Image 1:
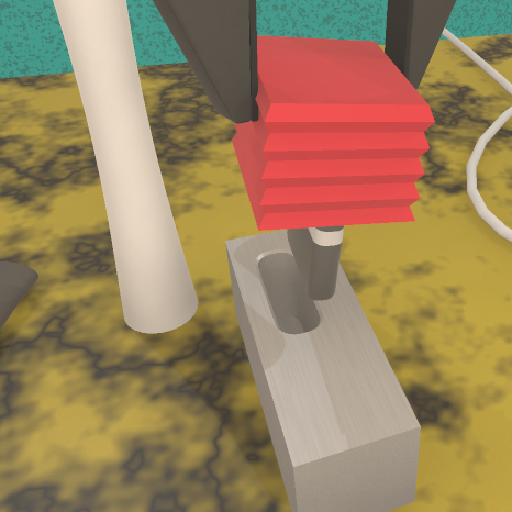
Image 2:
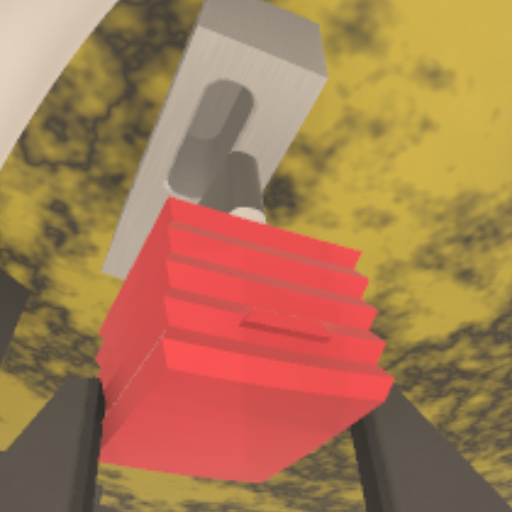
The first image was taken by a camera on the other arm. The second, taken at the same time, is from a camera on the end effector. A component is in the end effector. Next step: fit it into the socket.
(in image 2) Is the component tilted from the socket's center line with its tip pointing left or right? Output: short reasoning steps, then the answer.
Tip at (216, 200)
50 mm back along its center line: (224, 413)
If it were straight, that would be at (183, 406)
The difference has a component of 41.7 px right
At about 6.33 px/mm, that's 41.7 / 6.33 = 6.6 mm
Its tail end leans asin(6.6 / 50) = 8° that way, so its tip points left
Answer: left
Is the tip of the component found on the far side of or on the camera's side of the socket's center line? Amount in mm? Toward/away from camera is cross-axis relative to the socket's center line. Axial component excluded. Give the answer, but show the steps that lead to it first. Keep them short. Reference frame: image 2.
Image 2: tip at (216, 200), socket at (207, 146)
Image 1: tip at (309, 265), socket at (287, 288)
Let g be the gap along the axis, d the offset away from image 2's camera, and s the offset to the right in image 2
s ≈ 3.9 mm
In image 2 it looks 11.3 mm out along the axis: 0.59 g + 0.81 d - 0.02 s = 11.3
In image 1 it looks 5.5 mm out along the axis: 0.75 g - 0.6 d + 0.27 s = 5.5
Solving: g = 10.8 mm, d = 6.1 mm
Answer: far side, 6.1 mm
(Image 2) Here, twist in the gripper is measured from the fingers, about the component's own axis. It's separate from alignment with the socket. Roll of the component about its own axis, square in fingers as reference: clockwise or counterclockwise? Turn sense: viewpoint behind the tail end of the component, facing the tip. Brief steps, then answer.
Across its tip, its midline runs from (202, 196) to (230, 204)
Square in the fingers, that would run from (201, 200) to (231, 200)
So it's rolled about 22° clockwise
Answer: clockwise
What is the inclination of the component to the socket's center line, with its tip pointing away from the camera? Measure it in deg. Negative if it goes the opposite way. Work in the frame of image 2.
-1
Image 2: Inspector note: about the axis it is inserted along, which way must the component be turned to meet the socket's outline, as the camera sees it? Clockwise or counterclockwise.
counterclockwise
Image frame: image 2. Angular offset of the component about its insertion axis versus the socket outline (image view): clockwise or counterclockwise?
clockwise
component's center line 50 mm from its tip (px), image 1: (328, 88)
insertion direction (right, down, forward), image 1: [-0.05, 0.81, 0.58]
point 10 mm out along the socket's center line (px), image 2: (202, 173)
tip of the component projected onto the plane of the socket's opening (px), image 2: (220, 170)
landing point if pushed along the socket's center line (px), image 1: (311, 295)
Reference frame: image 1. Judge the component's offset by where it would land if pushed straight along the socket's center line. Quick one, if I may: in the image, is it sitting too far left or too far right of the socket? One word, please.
right
